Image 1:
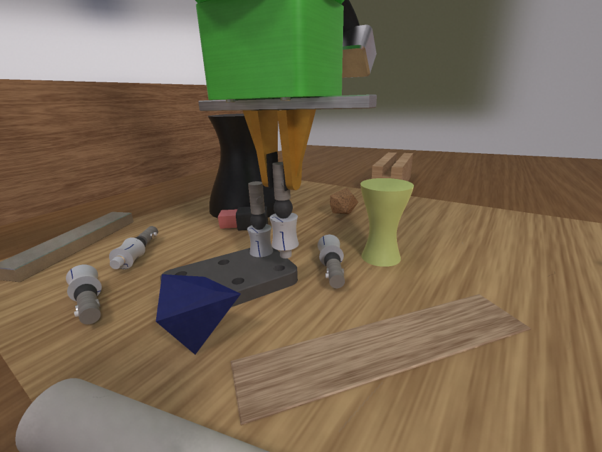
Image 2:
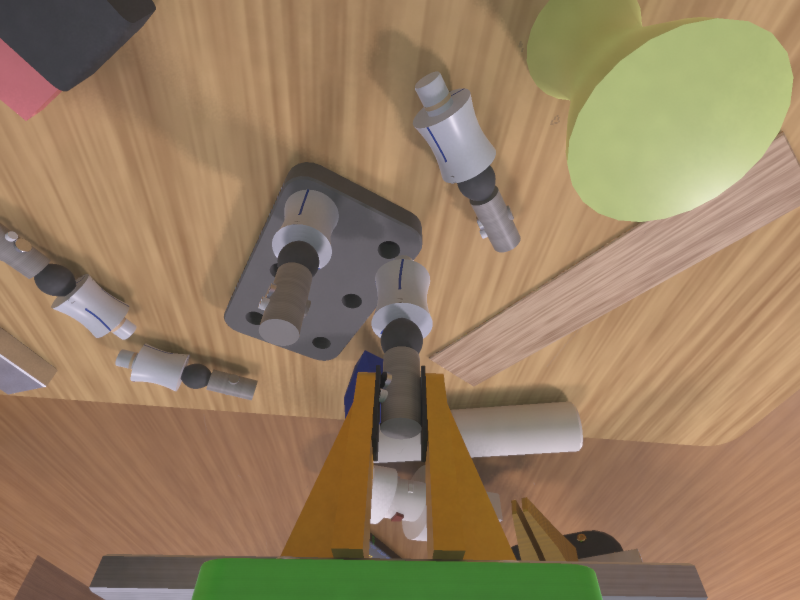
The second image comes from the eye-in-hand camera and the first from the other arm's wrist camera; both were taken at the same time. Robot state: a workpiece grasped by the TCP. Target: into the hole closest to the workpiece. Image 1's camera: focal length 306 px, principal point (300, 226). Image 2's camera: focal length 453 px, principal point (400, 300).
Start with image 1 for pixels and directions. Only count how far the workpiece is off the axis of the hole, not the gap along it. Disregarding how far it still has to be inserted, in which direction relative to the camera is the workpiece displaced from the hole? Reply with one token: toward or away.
toward

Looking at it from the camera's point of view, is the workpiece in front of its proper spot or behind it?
front

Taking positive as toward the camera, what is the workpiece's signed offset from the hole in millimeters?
+1 mm

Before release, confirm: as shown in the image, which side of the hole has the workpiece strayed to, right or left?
Right
